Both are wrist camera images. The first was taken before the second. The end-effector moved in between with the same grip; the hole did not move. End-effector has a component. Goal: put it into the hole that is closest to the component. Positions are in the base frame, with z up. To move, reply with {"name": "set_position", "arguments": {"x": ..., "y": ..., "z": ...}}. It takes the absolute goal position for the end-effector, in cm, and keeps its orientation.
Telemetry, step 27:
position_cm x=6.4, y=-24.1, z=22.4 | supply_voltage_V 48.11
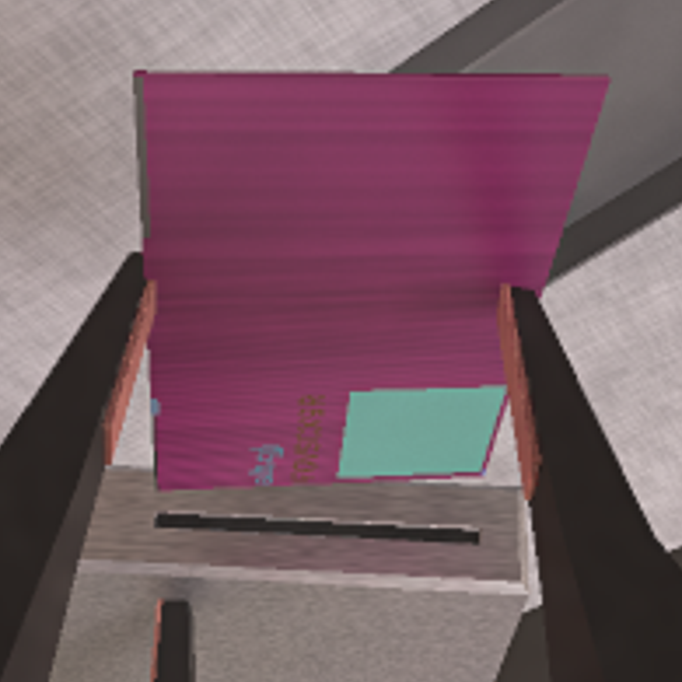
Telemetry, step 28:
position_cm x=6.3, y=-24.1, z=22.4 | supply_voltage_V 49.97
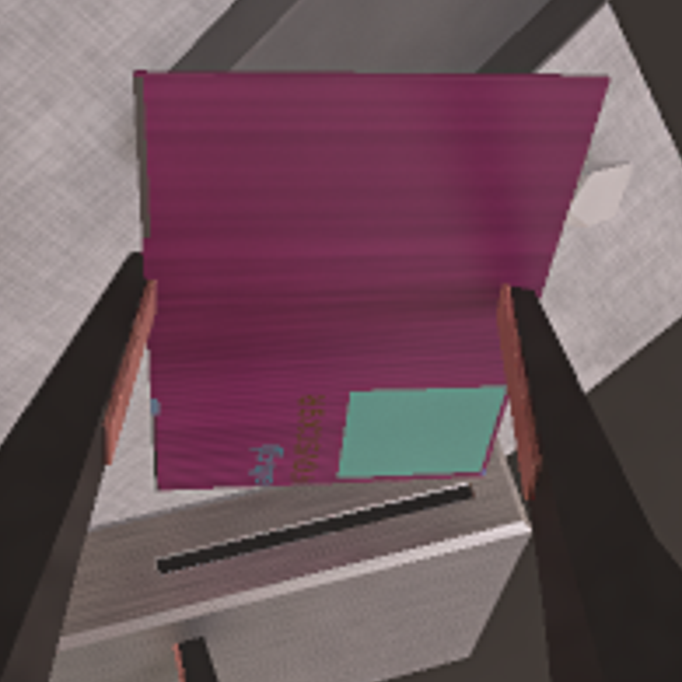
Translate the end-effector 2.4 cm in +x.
{"name": "set_position", "arguments": {"x": 8.7, "y": -24.1, "z": 22.4}}
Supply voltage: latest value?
49.97 V
